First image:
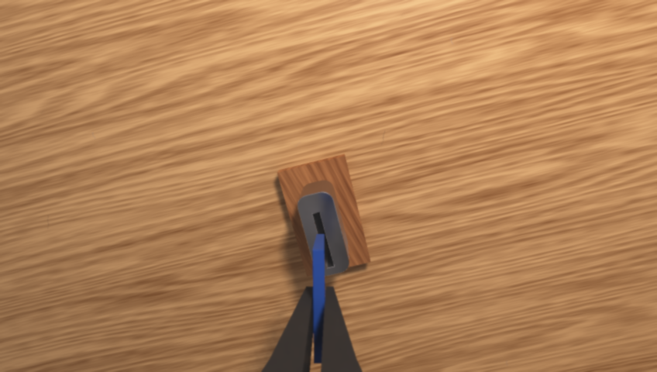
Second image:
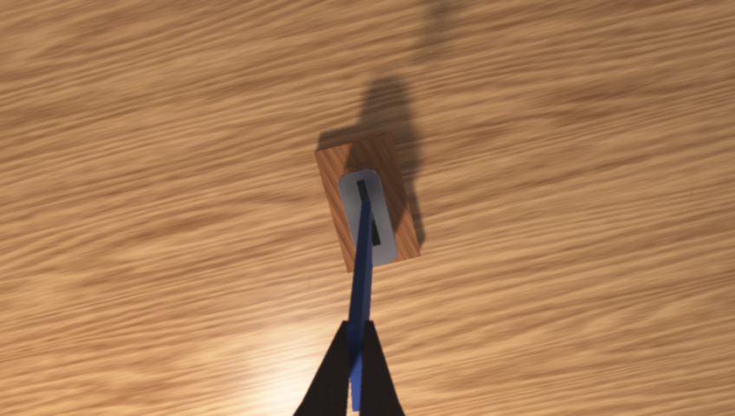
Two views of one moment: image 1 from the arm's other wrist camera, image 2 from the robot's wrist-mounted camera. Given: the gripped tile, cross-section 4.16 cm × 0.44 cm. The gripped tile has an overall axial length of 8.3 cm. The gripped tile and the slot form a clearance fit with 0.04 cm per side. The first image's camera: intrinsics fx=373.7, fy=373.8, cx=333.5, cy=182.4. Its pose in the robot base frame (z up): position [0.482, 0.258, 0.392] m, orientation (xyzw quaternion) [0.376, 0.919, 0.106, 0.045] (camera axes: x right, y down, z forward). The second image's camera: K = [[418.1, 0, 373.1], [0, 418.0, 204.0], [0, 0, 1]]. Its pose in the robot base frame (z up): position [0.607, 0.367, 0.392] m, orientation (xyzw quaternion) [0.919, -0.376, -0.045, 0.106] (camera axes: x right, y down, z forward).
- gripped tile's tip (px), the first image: (320, 269)
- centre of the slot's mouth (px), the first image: (323, 240)
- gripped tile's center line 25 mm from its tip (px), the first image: (320, 277)
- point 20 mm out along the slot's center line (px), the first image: (322, 252)
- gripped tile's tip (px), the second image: (367, 236)
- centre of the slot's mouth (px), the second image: (368, 213)
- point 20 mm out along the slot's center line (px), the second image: (368, 222)
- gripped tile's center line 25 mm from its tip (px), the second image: (364, 266)
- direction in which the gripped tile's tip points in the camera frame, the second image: [0.03, -0.50, 0.86]
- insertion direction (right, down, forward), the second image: [0.00, -0.23, 0.97]
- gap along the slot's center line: 45.4 mm
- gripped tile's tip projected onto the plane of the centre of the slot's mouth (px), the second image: (368, 213)
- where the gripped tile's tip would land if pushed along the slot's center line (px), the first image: (323, 240)
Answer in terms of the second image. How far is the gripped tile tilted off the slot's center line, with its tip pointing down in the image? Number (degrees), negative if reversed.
-17
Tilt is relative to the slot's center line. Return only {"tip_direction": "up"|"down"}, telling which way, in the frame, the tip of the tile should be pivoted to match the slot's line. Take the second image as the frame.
{"tip_direction": "down"}
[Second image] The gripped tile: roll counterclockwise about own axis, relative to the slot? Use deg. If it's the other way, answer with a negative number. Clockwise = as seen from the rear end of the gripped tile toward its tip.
-13
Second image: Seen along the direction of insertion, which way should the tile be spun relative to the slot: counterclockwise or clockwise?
It should be spun counterclockwise.
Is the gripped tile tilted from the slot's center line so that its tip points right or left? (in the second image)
right
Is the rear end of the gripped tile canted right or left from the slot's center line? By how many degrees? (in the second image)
2° left
